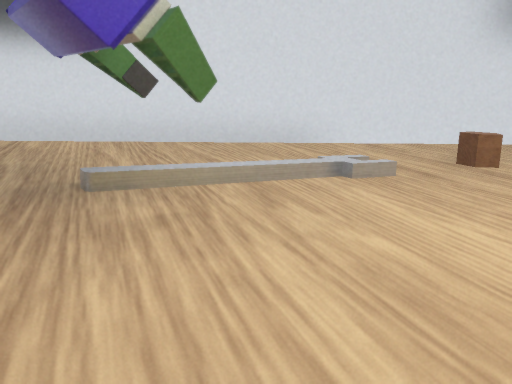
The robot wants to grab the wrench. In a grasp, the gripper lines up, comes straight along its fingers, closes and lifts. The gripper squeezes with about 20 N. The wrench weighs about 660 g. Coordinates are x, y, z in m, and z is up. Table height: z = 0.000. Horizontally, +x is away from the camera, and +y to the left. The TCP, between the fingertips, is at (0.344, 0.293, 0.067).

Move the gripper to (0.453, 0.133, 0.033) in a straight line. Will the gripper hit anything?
No.
